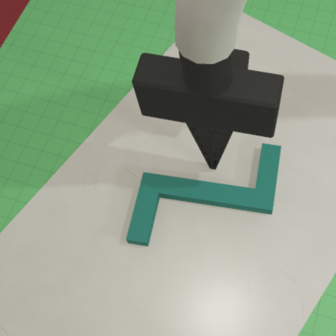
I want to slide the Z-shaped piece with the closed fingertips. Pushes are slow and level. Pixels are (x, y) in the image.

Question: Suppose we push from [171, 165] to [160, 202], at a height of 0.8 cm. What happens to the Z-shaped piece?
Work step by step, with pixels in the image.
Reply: In the image, it goes mostly down.
The center of mass is at [207, 193].
The push's line passes left of the center of mass.
Pushing down, left of the center of mass, turns it counterclockwise.
Answer: It slides, and turns counterclockwise by about 20° (seen from above).
